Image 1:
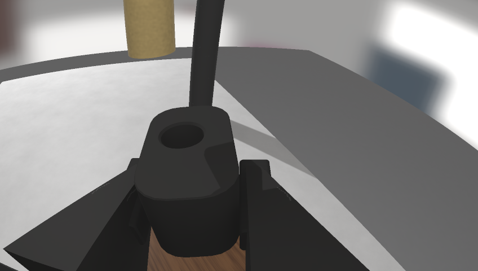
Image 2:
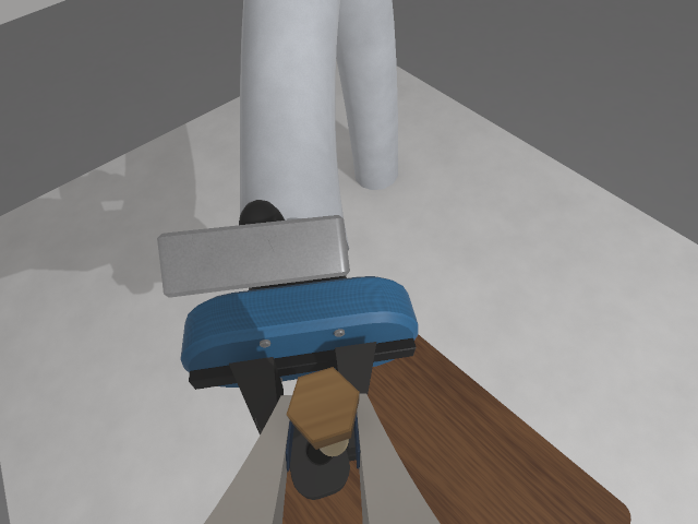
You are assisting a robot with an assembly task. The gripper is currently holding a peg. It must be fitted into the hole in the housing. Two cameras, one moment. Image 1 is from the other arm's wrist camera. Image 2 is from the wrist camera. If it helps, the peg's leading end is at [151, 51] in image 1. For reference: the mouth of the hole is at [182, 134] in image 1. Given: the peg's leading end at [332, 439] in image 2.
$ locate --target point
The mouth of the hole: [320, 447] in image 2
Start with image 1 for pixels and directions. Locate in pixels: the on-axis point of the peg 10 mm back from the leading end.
[149, 8]
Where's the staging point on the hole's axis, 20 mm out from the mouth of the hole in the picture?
[171, 57]
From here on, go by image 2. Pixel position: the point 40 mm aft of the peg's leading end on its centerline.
[325, 410]
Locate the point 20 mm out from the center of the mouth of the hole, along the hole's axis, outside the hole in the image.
[318, 438]
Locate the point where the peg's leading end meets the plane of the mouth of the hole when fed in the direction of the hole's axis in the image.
[332, 448]
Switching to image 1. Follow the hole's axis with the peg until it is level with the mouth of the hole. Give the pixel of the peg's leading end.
[164, 131]
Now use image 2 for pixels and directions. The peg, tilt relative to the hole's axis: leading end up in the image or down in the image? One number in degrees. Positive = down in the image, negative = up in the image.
0
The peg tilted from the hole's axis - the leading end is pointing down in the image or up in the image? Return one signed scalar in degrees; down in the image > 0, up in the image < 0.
0
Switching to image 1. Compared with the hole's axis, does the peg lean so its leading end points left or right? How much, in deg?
left, 3°
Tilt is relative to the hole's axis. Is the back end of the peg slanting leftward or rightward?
It slants rightward.
